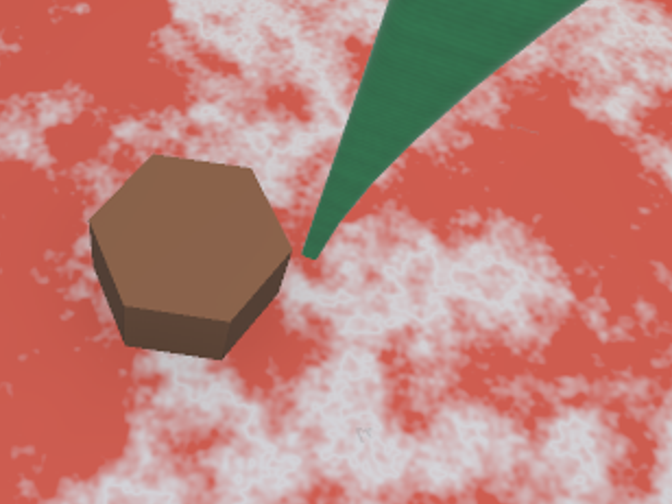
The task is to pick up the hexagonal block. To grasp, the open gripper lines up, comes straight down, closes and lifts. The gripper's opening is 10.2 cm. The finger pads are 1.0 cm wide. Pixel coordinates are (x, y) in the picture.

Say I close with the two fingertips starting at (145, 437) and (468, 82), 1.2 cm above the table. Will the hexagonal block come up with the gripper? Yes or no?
No
